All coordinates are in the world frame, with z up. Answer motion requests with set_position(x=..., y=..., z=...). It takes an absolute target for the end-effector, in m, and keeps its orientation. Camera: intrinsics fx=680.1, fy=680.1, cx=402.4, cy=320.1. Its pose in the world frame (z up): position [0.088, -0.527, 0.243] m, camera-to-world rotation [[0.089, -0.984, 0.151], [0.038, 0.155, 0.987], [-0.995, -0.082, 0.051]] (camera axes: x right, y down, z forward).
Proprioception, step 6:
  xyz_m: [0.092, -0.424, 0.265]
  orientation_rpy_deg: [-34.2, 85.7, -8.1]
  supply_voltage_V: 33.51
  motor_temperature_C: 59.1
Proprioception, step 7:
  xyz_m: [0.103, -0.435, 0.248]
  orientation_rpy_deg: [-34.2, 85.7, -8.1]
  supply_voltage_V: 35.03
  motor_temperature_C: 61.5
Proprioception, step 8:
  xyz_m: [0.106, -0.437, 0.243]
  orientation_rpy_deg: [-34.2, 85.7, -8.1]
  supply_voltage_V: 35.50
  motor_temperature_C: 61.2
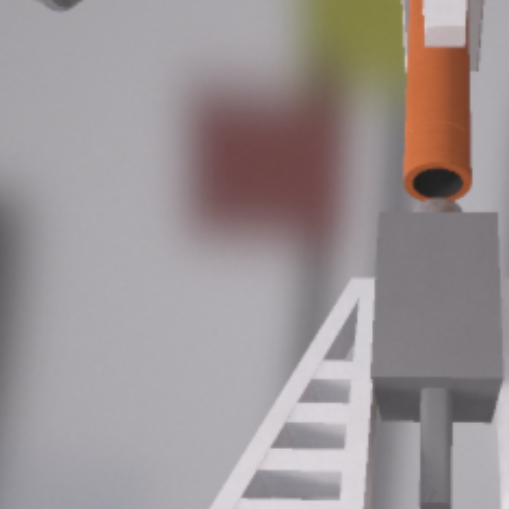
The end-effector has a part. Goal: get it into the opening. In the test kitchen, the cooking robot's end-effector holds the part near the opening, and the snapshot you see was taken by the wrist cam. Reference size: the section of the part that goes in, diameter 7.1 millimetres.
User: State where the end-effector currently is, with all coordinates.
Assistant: [0.106, -0.437, 0.243]
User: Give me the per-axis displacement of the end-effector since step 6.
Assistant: [0.014, -0.013, -0.022]
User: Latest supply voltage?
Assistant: 35.50 V
